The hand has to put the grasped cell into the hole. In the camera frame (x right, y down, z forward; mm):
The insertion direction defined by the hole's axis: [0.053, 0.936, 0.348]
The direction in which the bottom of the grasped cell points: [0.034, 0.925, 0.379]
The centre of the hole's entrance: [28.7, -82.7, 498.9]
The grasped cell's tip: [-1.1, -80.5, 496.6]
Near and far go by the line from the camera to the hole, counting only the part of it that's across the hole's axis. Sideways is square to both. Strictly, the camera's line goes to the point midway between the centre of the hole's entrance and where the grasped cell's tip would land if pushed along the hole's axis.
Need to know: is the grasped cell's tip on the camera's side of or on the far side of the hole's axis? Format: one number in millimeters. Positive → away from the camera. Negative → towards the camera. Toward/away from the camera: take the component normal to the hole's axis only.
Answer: -3.4

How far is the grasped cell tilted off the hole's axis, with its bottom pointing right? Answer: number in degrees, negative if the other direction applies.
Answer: -1

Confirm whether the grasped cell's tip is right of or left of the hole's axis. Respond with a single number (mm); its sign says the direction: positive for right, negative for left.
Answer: -29.7

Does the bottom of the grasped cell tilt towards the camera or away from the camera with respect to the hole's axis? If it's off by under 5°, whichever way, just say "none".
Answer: none
